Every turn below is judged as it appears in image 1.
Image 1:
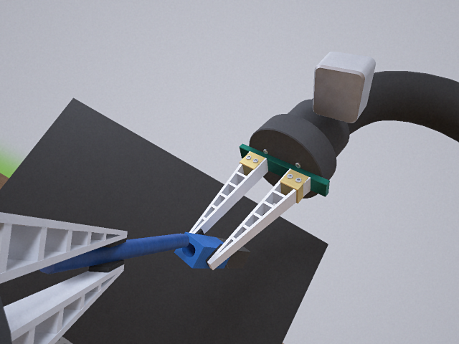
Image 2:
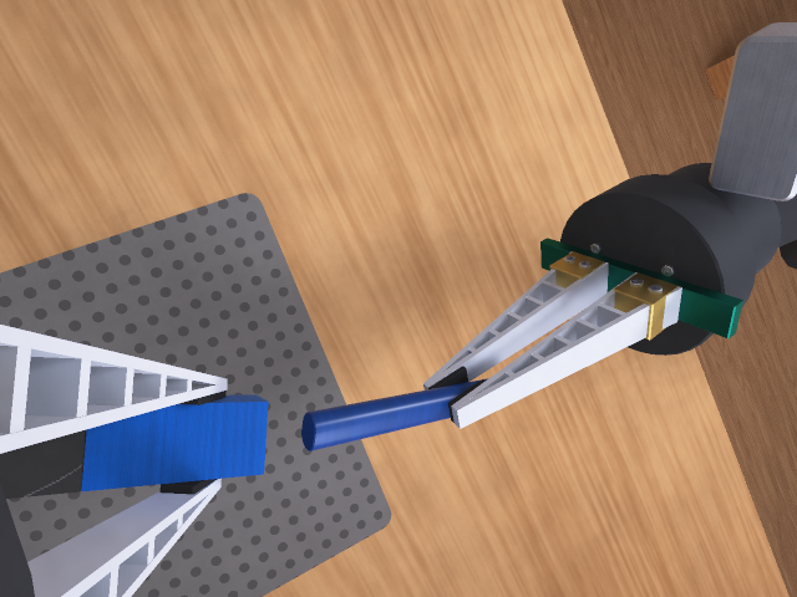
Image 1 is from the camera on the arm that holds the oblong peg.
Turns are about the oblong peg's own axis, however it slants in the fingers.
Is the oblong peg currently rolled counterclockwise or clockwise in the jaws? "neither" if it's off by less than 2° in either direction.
neither
